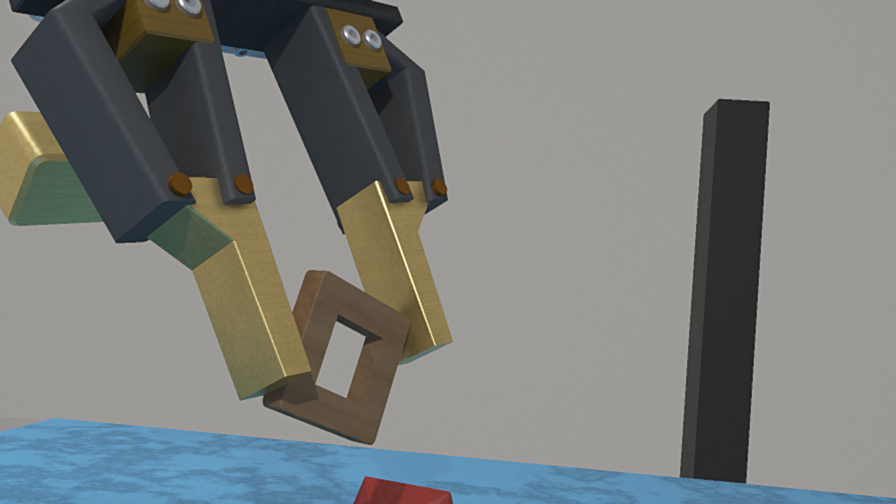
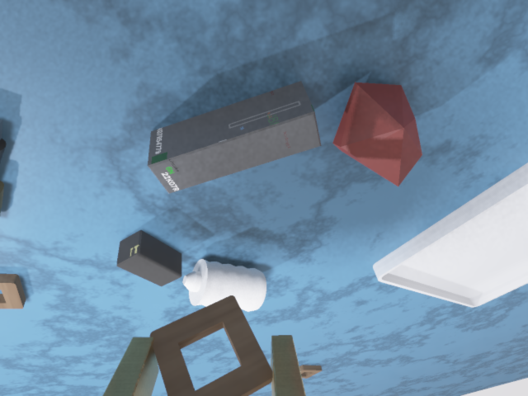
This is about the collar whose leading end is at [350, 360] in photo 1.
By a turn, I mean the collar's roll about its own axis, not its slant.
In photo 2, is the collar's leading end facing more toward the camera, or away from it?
Away
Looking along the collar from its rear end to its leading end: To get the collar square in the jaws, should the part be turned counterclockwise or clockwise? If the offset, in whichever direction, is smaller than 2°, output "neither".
Clockwise
